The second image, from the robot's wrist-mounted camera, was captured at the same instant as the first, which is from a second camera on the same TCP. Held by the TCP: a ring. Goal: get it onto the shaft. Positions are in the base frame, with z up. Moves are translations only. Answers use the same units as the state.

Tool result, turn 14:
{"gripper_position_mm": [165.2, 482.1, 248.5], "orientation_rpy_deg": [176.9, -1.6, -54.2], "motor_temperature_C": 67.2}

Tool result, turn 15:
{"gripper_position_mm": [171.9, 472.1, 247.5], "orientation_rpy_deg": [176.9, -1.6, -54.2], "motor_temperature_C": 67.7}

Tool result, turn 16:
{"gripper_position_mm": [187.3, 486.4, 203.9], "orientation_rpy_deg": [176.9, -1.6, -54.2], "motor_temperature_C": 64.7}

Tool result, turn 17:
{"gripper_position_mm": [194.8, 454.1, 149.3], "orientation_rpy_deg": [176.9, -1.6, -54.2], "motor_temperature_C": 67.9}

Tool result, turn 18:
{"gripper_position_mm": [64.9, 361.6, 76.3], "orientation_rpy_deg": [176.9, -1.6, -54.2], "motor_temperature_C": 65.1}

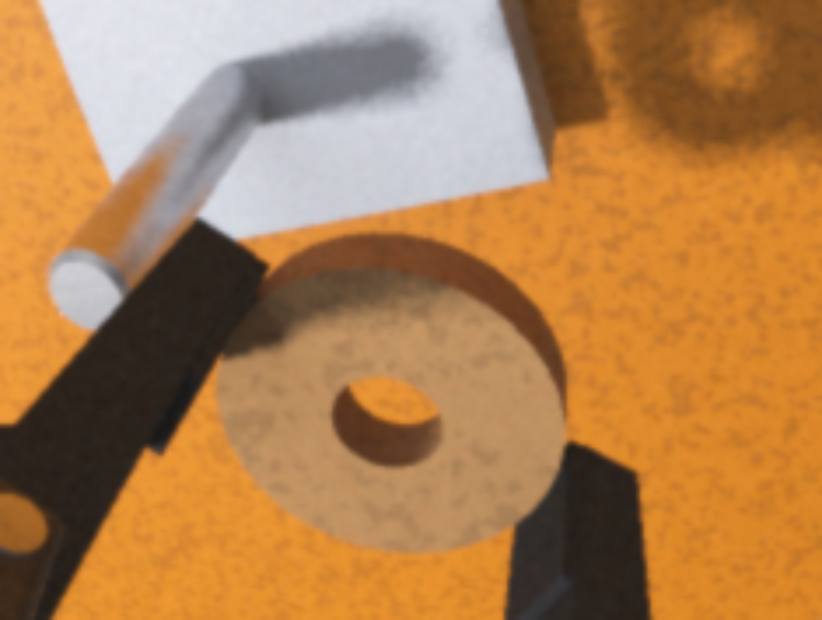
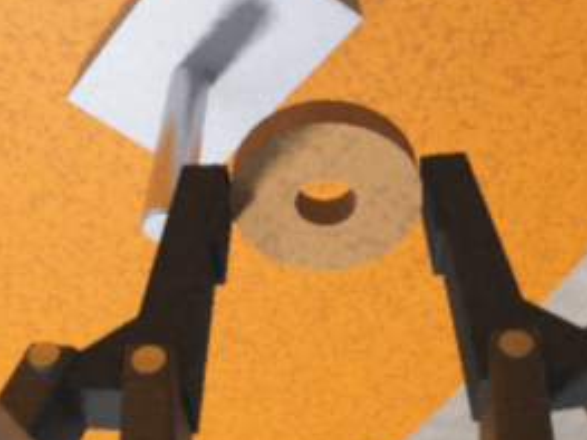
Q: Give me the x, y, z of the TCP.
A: [64.9, 361.6, 76.3]
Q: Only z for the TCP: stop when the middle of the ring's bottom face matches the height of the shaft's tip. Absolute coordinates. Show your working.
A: Now at [64.9, 361.6, 76.3]
Move by [0.0, 0.0, -1.2]
x: 64.9 + 0.0 = 64.9
y: 361.6 + 0.0 = 361.6
z: 76.3 - 1.2 = 75.1
=> [64.9, 361.6, 75.1]
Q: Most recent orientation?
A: [176.9, -1.6, -54.2]
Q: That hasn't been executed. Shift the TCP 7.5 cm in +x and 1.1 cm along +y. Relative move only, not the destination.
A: [75.0, 11.0, 0.0]
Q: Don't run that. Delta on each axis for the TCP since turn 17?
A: [-129.9, -92.5, -73.0]
